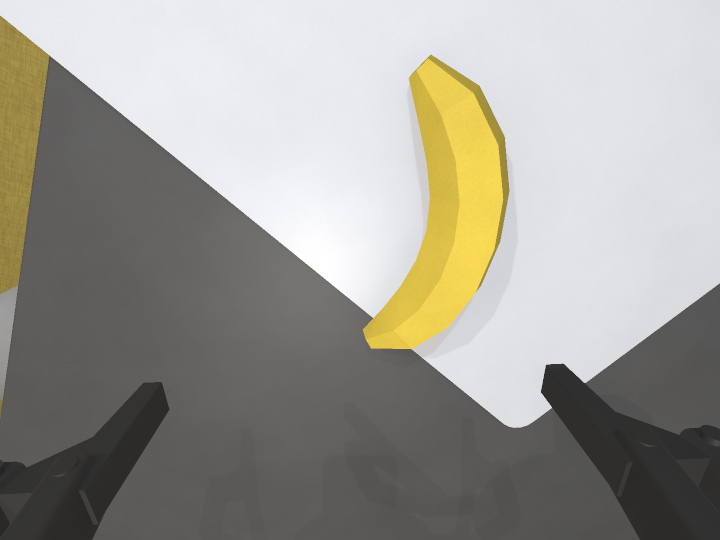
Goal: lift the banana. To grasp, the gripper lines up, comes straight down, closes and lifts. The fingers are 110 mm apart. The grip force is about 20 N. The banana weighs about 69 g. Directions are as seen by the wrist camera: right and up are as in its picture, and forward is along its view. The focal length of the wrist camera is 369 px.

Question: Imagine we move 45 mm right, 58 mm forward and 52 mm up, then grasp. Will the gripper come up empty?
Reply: No

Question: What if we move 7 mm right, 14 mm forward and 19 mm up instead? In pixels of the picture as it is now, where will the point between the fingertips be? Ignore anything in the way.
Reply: [377, 316]

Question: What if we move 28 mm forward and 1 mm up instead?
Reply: [357, 359]
